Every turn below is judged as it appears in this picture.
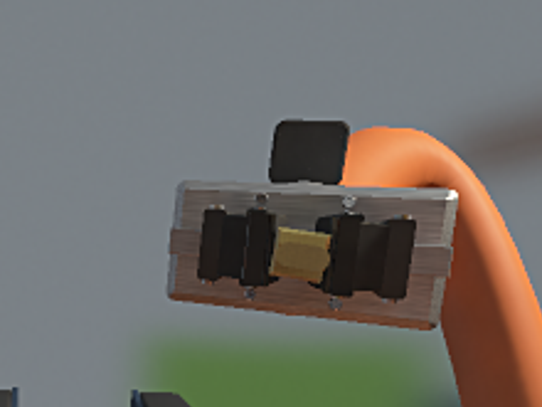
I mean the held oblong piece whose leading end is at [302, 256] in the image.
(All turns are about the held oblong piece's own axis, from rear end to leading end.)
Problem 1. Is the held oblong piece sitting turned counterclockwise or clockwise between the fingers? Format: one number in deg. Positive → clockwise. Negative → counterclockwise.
+5
